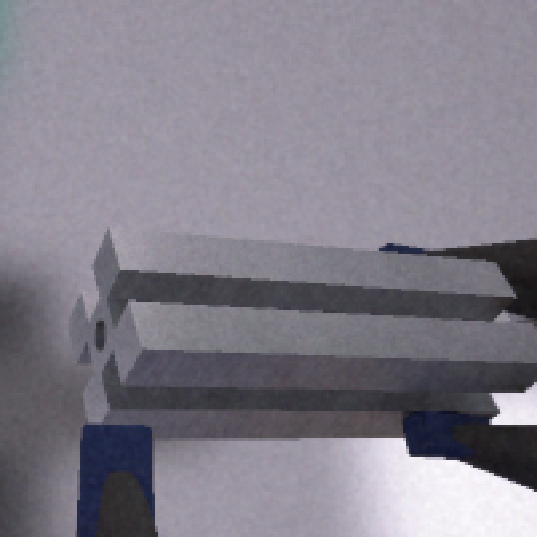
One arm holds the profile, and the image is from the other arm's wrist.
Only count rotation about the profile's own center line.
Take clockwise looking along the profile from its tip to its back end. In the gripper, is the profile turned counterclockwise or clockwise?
counterclockwise
